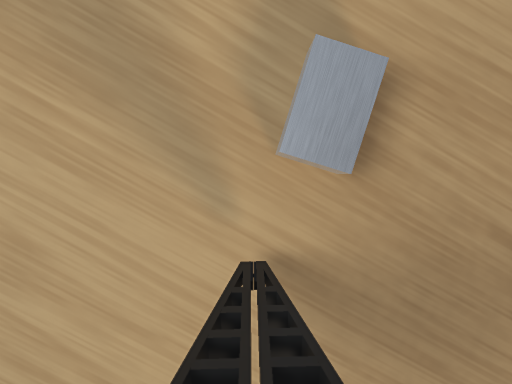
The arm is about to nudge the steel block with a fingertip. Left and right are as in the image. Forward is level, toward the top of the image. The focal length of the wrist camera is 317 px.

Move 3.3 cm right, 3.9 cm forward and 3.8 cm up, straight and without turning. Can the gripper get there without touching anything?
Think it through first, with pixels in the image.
Path of the gripper's tip: (253, 265) to (343, 190)
Height above the table: 1.4 cm to 5.2 cm
Nothing is in the way.
Answer: Yes.

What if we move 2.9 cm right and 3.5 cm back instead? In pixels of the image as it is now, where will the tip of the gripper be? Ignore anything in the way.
(311, 333)

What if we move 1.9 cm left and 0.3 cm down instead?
(215, 264)

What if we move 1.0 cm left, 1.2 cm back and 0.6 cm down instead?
(234, 285)

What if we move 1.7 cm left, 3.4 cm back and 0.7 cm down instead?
(221, 326)
